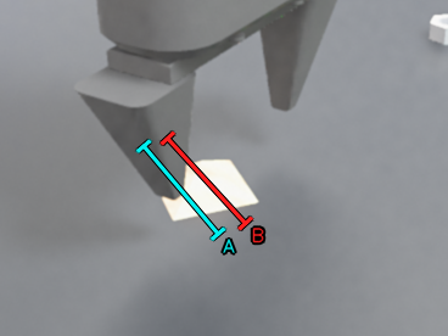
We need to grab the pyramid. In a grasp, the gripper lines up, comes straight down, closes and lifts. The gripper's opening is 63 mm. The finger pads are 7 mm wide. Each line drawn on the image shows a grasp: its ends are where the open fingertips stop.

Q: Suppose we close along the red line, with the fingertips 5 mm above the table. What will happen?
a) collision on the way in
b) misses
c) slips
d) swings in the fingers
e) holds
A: c
